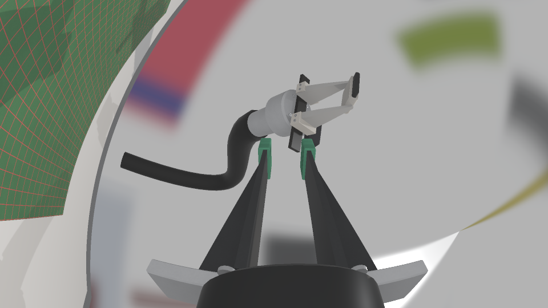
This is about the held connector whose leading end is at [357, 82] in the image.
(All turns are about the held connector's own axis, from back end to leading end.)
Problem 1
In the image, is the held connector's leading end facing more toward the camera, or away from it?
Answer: Toward
